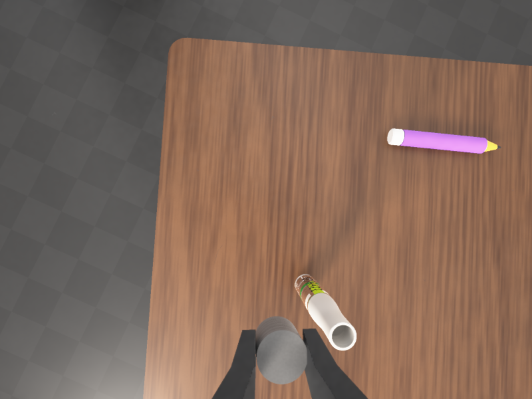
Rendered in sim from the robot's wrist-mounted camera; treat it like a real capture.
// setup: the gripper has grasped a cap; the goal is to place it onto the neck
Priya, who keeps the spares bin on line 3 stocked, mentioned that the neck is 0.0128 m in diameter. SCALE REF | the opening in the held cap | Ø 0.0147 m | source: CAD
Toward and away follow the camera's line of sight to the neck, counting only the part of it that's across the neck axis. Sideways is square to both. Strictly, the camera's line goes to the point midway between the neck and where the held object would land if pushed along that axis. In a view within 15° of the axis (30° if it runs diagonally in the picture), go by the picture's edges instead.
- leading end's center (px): (276, 338)
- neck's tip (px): (343, 336)
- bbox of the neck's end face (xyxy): [329, 322, 356, 350]
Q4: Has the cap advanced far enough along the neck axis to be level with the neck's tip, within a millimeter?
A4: no
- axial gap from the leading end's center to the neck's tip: 8 mm
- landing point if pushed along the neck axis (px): (274, 331)
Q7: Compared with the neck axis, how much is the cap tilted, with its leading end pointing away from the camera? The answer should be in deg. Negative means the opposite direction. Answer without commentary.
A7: +3
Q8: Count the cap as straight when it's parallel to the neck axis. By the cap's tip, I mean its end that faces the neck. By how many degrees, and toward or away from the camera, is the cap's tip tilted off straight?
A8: 3 degrees, away from the camera.
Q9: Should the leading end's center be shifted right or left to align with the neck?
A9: right
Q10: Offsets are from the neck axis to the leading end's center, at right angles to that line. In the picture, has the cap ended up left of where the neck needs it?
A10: Yes
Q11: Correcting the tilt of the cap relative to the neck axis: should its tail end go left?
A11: yes
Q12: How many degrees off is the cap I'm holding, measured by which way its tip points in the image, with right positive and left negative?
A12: -4°
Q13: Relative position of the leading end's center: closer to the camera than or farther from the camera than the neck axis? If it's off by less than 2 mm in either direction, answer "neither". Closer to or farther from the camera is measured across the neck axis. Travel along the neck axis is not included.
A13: closer
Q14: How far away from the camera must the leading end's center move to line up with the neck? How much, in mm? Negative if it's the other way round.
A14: +16
